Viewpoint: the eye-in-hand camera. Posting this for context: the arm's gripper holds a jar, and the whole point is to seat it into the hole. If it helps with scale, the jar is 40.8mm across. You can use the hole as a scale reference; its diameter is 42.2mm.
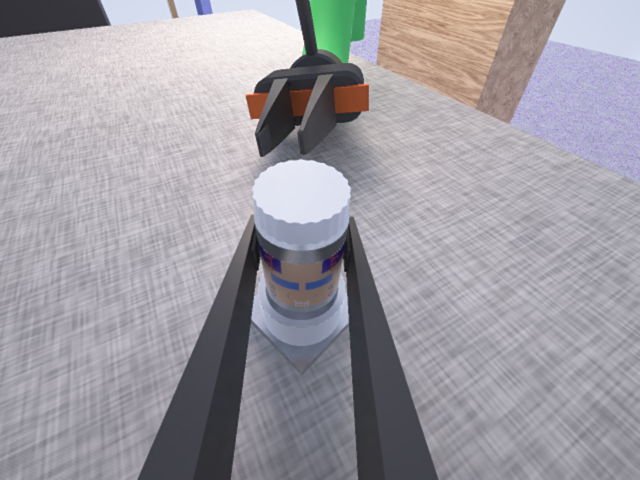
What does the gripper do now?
It's lined up and straight, so slide it straight in.
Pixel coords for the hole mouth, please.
(302, 286)
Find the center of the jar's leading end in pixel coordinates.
(302, 281)
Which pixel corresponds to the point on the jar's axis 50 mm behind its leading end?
(302, 218)
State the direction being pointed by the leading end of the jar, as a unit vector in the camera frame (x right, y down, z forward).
[-0.04, 0.65, 0.76]
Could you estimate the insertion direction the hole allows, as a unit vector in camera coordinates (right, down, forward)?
[-0.04, 0.65, 0.76]
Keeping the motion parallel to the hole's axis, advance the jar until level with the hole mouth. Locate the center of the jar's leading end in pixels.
(302, 286)
